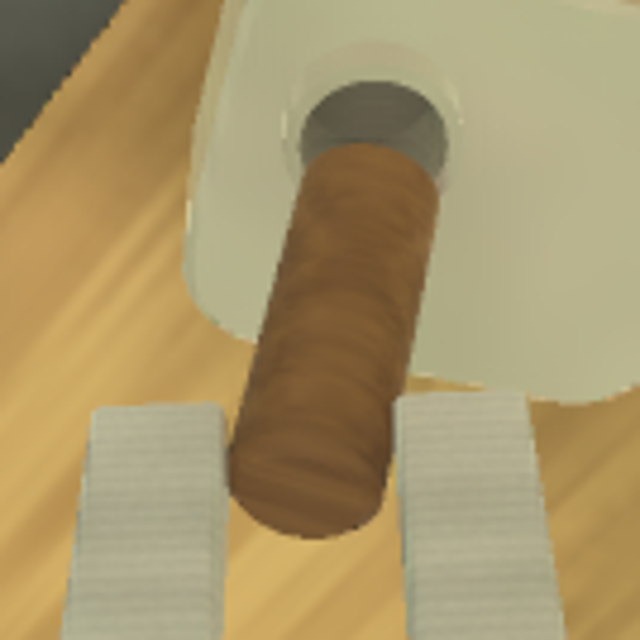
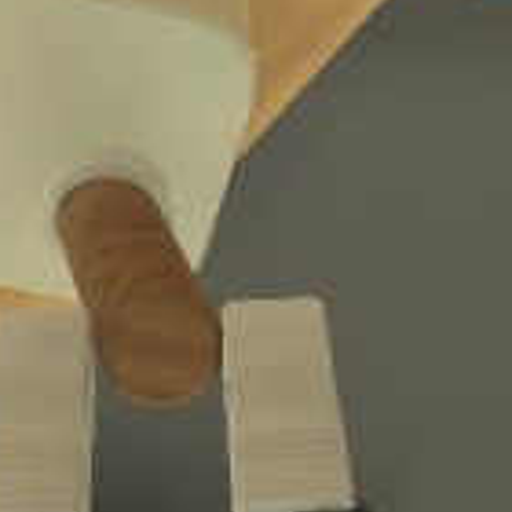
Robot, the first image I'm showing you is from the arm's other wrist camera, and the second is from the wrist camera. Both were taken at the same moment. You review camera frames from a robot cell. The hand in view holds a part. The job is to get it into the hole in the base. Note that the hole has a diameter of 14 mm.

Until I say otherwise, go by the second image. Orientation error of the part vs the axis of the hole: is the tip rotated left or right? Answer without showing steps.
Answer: left
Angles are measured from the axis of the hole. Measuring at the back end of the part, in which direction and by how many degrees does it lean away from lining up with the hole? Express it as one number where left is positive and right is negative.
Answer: -10°
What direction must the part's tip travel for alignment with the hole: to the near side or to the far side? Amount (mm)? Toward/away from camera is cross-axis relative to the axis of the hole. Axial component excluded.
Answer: far side, 2 mm
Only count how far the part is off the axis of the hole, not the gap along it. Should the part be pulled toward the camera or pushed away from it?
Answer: pushed
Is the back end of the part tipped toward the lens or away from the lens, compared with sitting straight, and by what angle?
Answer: Toward the lens, 12°
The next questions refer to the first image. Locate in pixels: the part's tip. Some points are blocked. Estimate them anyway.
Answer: (371, 187)
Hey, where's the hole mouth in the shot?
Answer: (373, 146)
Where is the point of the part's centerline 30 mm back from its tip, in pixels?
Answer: (315, 433)
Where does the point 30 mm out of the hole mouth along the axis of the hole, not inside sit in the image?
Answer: (386, 331)
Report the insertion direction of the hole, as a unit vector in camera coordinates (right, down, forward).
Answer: [-0.04, -0.56, 0.83]
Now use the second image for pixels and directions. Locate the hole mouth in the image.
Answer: (107, 222)
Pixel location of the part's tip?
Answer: (109, 224)
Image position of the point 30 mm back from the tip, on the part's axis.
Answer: (154, 327)
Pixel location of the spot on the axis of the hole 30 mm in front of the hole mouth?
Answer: (102, 373)
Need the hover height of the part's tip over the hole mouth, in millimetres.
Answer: 4 mm
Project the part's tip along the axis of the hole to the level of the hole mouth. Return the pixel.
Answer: (109, 207)
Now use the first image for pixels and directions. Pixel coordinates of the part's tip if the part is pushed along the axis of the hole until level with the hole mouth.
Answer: (370, 167)
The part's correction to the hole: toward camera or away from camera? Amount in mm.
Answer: Toward camera, 2 mm.
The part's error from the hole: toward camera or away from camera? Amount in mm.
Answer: Away from camera, 2 mm.
